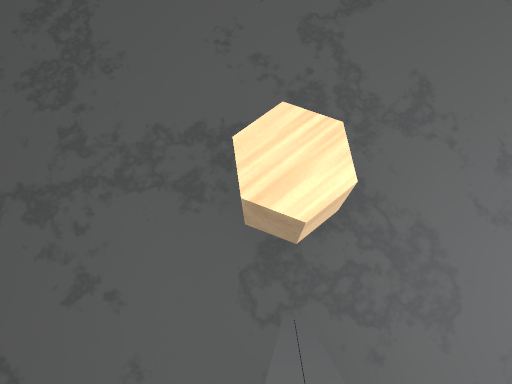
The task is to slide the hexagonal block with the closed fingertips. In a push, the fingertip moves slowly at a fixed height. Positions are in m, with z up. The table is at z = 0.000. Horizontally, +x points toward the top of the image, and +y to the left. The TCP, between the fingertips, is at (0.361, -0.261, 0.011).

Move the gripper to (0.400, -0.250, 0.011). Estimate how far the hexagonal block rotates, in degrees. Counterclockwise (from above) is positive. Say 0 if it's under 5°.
-18

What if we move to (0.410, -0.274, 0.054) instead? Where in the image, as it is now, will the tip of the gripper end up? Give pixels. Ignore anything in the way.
(357, 112)
